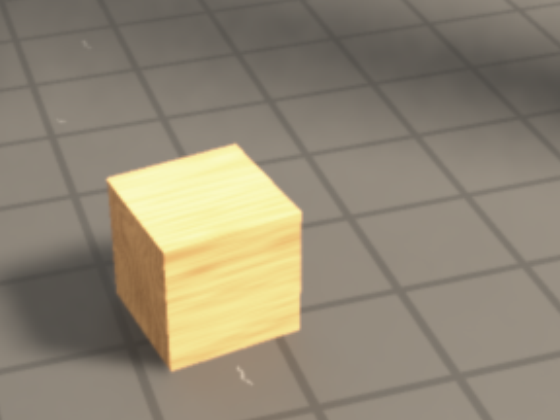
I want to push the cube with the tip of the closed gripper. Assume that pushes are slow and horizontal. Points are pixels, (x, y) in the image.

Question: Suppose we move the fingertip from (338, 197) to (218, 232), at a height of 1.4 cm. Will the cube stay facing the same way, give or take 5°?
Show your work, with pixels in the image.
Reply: In the image, it goes mostly left.
The center of mass is at (204, 254). Projected to the push's height, it's at (205, 278).
The push's line passes above the center of mass.
Pushing left, above the center of mass, turns it counterclockwise.
Answer: No
